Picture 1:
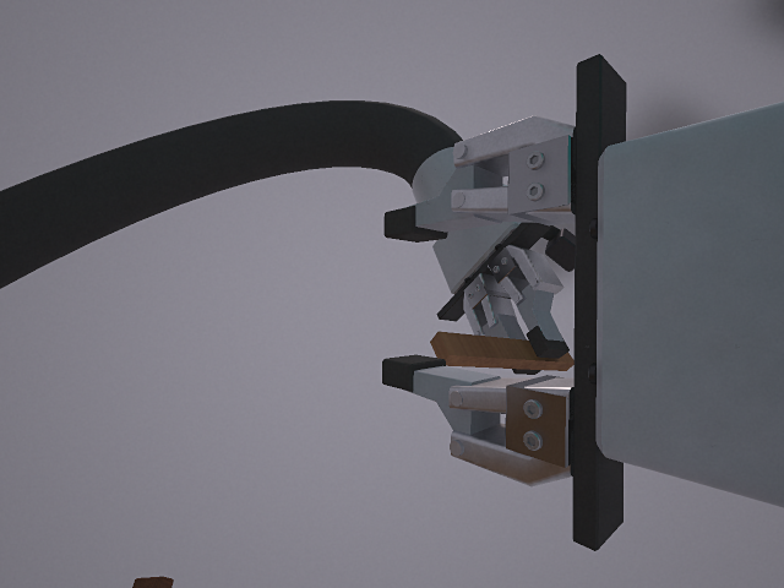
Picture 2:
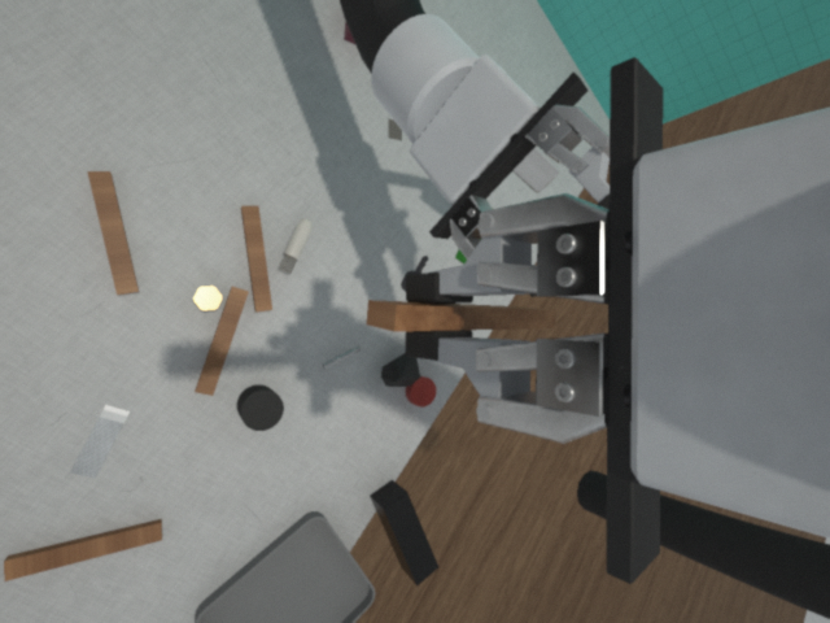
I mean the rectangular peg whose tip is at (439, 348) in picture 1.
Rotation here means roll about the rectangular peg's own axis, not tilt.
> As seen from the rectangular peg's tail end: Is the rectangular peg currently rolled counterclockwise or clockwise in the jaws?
Clockwise
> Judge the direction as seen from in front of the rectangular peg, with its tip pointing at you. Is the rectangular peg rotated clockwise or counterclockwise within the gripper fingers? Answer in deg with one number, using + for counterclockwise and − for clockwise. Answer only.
7
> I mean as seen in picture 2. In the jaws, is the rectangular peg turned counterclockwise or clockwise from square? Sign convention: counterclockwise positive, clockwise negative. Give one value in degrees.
-7
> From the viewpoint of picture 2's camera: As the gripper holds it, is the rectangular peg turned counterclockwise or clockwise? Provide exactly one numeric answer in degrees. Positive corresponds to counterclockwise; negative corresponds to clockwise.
-7
